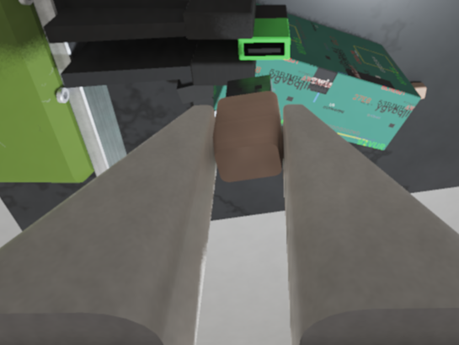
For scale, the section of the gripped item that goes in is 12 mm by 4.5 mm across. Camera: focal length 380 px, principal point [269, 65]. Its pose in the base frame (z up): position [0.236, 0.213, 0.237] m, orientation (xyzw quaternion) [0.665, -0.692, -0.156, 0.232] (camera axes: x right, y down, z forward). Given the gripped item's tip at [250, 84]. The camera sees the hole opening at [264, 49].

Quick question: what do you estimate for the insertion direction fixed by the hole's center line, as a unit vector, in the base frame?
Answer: [0.01, -0.11, -0.99]
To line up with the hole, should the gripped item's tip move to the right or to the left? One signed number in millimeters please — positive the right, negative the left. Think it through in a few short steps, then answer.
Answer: Tip at [250, 84], hole at [264, 49]
Gap along the axis ≈ 11.8 mm
Pushed straight in, it lands at [251, 61]
Its miss has a component of 12.4 px to the left
Scale that way ≈ 3.34 px/mm
Offset = 12.4 / 3.34 = 3.7 mm
Answer: 3.7
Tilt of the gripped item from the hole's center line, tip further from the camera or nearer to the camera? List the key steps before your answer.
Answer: Tip at [250, 84]
30 mm back along its center line: [248, 161]
If it were straight, that would be at [245, 166]
The difference has a component of 5.7 px nearer to the camera
At about 3.37 px/mm, that's 5.7 / 3.37 = 1.7 mm
Its back end leans asin(1.7 / 30) = 3° that way, so its tip points further from the camera
Answer: Further
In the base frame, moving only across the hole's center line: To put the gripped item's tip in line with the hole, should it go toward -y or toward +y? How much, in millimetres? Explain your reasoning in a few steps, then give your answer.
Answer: Move to the right ≈ 3.7 mm, along [-0.05, -0.99, 0.10]
Move further from the camera ≈ -4.4 mm, along [-1.00, 0.05, -0.02]
y: 3.7 × -0.99 + -4.4 × 0.05 = -3.9 mm
Answer: -y, 3.9 mm
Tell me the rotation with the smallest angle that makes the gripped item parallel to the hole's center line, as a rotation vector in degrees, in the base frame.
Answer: [-2, -3, 0]
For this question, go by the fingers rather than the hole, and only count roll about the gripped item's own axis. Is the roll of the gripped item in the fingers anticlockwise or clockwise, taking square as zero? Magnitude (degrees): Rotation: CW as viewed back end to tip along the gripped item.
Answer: Anticlockwise, 9°
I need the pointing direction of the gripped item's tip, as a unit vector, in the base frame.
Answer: [-0.04, -0.08, -1.00]
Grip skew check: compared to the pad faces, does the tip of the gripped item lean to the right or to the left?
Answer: Left
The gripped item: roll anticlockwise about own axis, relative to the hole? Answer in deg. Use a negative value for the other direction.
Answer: 8
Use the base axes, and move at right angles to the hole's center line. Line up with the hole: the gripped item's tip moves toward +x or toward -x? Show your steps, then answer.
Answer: Move to the right ≈ 3.7 mm, along [-0.05, -0.99, 0.10]
Move further from the camera ≈ -4.4 mm, along [-1.00, 0.05, -0.02]
x: 3.7 × -0.05 + -4.4 × -1.0 = 4.2 mm
Answer: +x
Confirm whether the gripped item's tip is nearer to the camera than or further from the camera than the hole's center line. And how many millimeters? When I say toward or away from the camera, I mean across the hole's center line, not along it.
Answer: Further, 4.4 mm
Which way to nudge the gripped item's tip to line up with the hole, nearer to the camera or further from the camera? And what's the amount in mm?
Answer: Nearer, 4.4 mm
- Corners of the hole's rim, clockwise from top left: [243, 42], [285, 42], [284, 56], [243, 56]
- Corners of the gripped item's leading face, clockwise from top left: [227, 80], [270, 73], [272, 87], [230, 94]
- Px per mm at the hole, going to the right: 3.4
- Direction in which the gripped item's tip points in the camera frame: [-0.03, -0.49, 0.87]
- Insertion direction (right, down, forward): [-0.01, -0.54, 0.84]
